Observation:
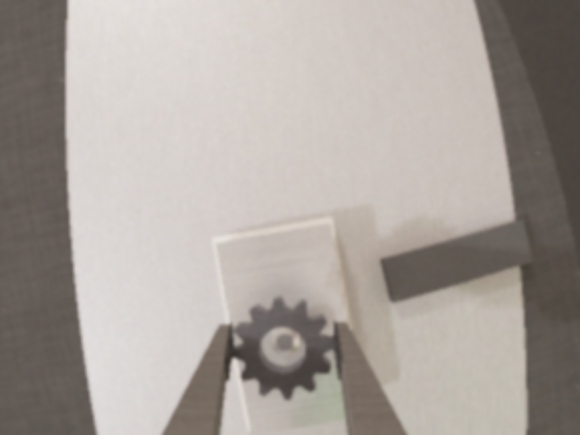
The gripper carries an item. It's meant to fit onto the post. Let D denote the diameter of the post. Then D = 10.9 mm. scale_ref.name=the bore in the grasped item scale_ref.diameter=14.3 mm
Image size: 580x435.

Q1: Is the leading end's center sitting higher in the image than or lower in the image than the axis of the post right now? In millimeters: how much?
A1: 3.7 mm higher
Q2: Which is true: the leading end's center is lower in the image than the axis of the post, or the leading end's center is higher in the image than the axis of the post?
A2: Higher
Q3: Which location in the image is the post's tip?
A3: [285, 342]
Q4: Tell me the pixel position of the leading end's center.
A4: [284, 344]
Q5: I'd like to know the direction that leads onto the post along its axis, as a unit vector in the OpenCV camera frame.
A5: [0.02, 0.07, 1.00]
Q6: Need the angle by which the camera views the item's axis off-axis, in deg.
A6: 11.4
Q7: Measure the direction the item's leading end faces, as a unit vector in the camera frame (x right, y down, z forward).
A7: [0.06, 0.06, 1.00]
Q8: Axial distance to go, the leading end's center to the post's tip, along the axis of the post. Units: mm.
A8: Hard to tell from nearly end-on: probably 15 to 35 mm. A side view would help.
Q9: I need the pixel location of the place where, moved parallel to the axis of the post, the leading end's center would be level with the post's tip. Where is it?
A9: [284, 332]
